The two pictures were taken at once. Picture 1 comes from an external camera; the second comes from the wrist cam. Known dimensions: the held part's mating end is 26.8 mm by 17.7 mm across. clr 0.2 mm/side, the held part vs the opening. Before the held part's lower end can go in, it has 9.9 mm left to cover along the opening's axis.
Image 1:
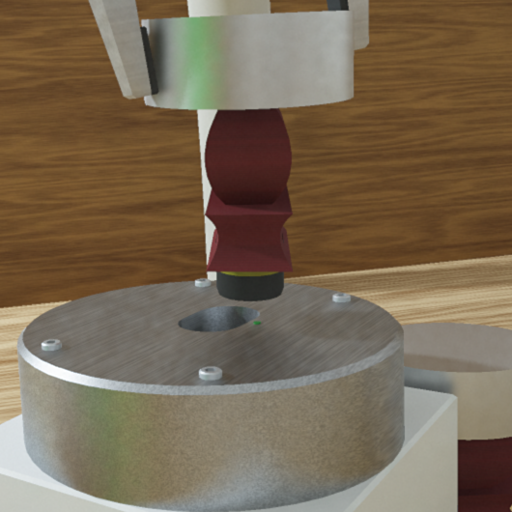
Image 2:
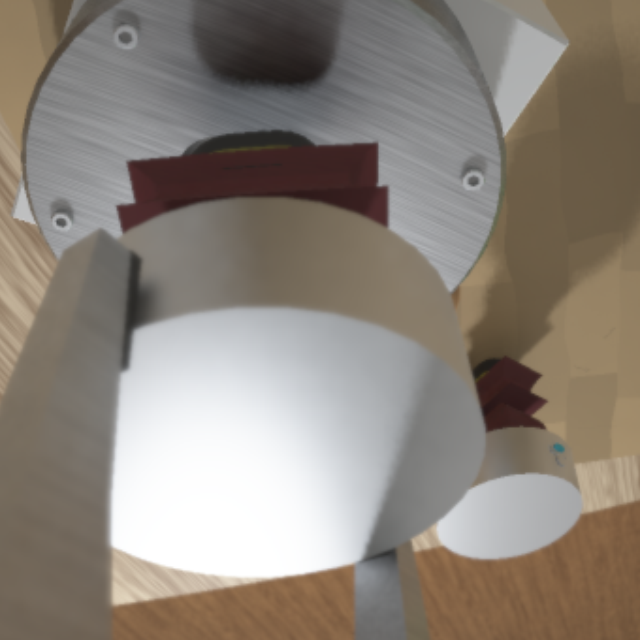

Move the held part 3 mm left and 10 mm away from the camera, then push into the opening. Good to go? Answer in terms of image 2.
Not yet. Swing the held part's rear end 3 degrees left, pivoting on its leading end. Roll it 28 degrees clockwise, as seen from its rear end. Then make that move, and push it straight in.
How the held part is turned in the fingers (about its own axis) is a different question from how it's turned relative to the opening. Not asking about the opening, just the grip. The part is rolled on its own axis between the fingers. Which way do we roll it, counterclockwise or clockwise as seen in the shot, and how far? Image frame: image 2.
Counterclockwise, 31°
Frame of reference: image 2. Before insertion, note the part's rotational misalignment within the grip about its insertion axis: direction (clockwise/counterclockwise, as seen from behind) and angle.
Clockwise, 31°
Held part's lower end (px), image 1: [250, 286]
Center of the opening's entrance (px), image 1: [219, 318]
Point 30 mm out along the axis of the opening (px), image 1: [214, 211]
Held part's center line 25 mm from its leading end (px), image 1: [248, 196]
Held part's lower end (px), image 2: [255, 169]
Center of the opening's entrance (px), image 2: [240, 181]
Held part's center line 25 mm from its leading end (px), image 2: [256, 246]
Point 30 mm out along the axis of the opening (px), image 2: [229, 272]
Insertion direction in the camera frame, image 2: [0.08, -0.74, 0.67]
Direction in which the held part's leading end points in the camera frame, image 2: [0.02, -0.73, 0.69]
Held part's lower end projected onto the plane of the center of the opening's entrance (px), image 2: [258, 143]
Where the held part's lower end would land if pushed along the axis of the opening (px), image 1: [251, 322]
